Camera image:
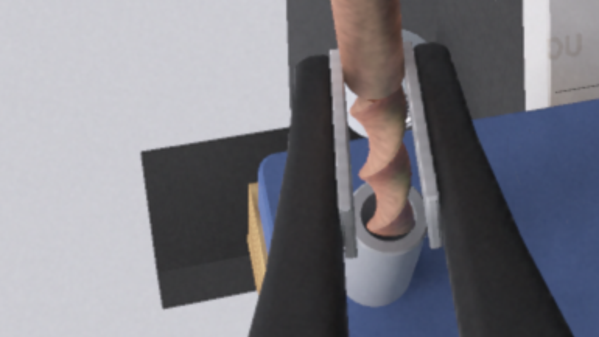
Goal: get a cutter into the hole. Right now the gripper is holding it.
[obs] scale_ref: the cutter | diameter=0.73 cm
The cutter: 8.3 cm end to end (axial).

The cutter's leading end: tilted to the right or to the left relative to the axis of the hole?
Right

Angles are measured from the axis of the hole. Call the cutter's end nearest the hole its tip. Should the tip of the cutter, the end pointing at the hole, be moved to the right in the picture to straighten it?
No

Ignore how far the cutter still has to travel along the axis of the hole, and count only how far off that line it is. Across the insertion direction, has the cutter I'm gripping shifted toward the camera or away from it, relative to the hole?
It has shifted toward the camera.

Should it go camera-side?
No.

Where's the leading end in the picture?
[391, 225]

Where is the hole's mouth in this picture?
[388, 215]

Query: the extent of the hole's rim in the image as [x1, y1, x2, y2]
[360, 189, 416, 241]

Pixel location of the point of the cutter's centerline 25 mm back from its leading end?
[382, 151]

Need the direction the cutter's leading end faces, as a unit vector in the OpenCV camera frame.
[0.02, 0.55, 0.84]

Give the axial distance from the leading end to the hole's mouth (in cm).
0.2

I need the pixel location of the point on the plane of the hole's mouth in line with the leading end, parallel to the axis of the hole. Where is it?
[389, 230]

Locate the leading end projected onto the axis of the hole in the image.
[389, 209]
